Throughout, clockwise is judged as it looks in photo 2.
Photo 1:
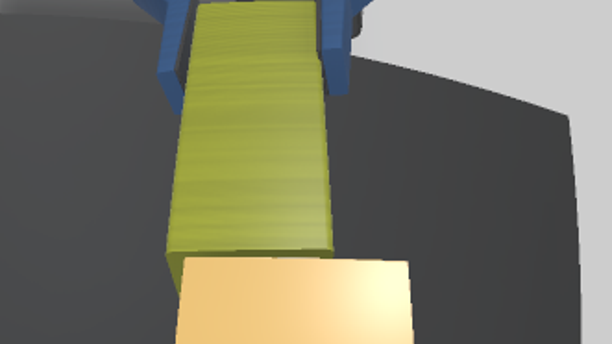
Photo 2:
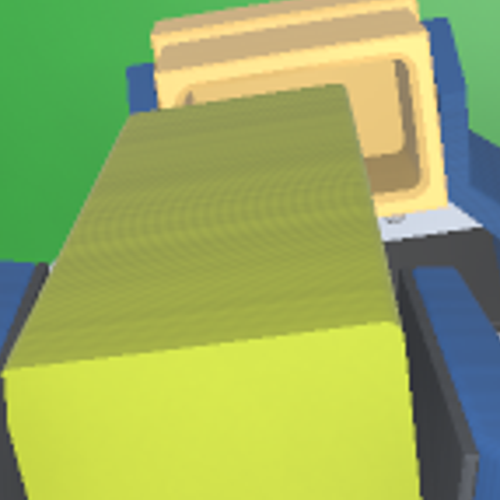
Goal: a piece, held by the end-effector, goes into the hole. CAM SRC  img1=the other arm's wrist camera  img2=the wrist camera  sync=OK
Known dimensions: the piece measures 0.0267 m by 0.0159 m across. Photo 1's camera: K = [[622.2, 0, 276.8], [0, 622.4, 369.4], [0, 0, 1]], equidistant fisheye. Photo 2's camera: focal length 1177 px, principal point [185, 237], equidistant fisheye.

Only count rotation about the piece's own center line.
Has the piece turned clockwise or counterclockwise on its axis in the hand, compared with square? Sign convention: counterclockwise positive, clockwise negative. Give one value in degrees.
10
